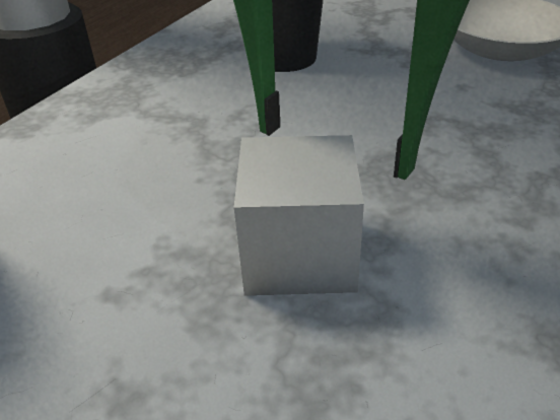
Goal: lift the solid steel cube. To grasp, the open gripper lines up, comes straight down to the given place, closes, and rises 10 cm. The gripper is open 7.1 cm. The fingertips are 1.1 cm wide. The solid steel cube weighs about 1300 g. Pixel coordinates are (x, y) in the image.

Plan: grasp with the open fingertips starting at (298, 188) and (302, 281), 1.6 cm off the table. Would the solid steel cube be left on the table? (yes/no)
no
